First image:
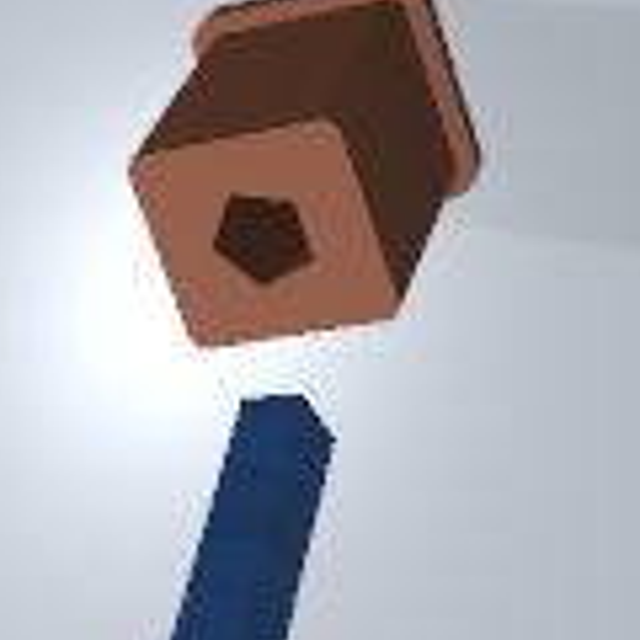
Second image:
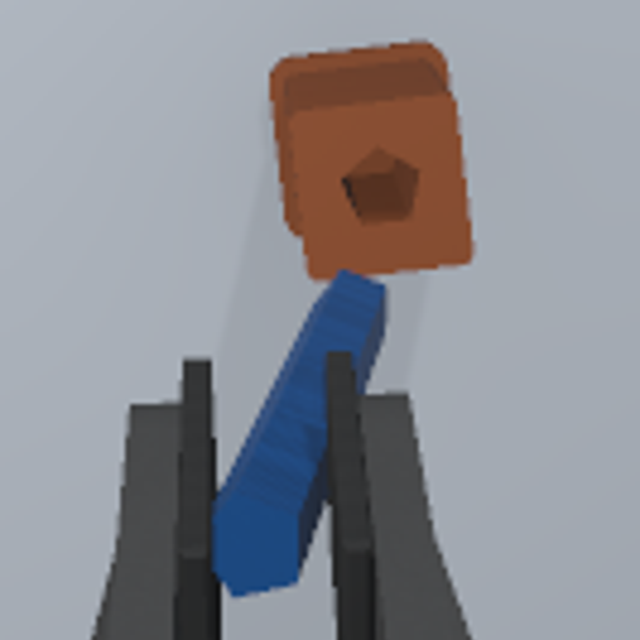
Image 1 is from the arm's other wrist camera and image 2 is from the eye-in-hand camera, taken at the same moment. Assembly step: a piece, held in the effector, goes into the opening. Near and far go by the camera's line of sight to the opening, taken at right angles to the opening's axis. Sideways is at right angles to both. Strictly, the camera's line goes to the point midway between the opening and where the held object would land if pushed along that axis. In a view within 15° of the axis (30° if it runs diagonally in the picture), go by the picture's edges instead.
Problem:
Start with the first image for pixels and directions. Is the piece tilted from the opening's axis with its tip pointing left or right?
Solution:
left
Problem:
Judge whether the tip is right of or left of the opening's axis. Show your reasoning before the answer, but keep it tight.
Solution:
Tip at (282, 428), opening at (262, 238)
Gap along the axis ≈ 24.7 mm
Pushed straight in, it lands at (350, 281)
Its miss has a component of 97.9 px right
Scale that way ≈ 11.25 px/mm
Offset = 97.9 / 11.25 = 8.7 mm
So: right
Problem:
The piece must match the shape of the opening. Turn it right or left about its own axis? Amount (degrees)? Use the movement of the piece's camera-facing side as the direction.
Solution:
11 deg right
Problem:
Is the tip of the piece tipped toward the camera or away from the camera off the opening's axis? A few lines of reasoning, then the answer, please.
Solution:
If it were straight, the piece would be seen about 36° from end-on
It's seen about 44° from end-on
Its tail end leans 44 - 36 = 8° away from the camera, so its tip points toward the camera
So: toward
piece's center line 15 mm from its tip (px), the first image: (245, 563)
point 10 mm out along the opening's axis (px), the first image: (232, 292)
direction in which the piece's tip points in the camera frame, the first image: [0.24, -0.57, 0.79]
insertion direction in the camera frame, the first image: [0.30, -0.41, 0.86]
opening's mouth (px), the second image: (381, 188)
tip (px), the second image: (353, 307)
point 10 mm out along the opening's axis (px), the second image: (388, 207)
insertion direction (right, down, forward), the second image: [-0.01, -0.02, 1.00]
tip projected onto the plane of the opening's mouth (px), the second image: (341, 249)
